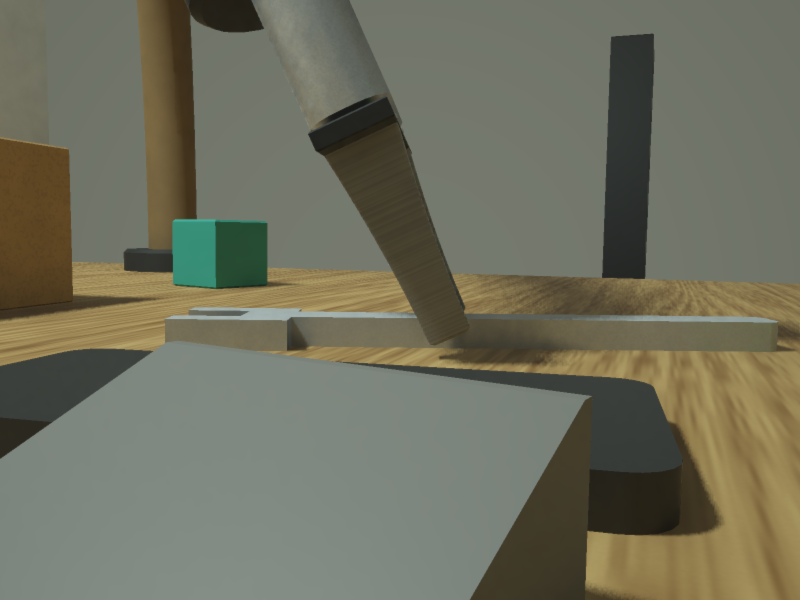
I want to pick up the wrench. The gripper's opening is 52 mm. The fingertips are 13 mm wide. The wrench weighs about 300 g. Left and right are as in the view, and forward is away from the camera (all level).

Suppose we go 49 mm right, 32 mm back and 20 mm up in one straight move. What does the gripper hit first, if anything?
Nothing
